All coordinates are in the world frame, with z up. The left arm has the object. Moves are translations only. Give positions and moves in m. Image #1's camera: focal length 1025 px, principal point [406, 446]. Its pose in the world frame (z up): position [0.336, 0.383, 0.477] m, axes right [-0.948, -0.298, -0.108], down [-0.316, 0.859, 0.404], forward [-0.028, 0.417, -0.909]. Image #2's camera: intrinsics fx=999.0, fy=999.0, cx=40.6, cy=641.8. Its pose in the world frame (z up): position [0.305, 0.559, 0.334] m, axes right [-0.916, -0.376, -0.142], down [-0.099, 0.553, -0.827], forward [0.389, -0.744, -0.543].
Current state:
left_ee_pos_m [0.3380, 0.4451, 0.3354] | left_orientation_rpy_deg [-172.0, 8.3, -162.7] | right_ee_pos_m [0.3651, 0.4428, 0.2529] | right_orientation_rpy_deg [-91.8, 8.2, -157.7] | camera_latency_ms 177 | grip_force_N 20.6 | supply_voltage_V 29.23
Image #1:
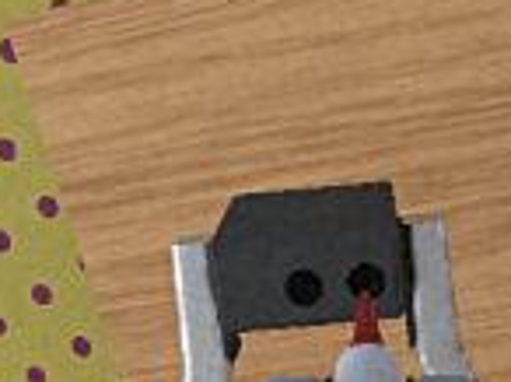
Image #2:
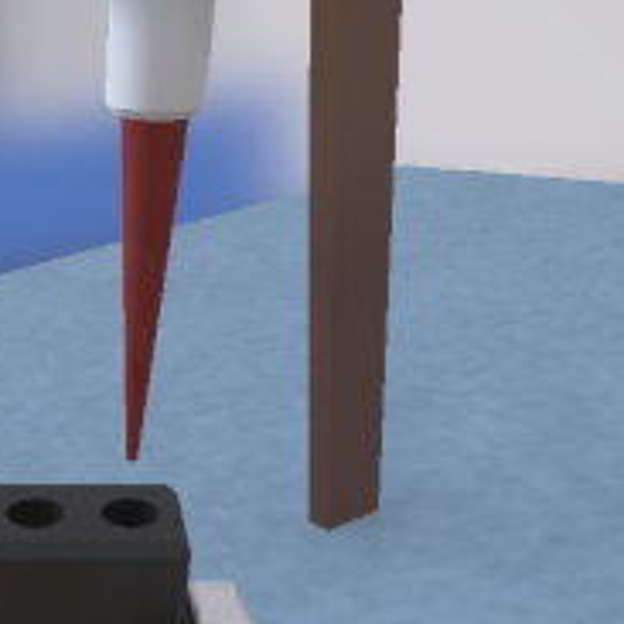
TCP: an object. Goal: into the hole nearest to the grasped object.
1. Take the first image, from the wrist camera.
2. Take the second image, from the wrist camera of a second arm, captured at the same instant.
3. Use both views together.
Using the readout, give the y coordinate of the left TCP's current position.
0.4451 m
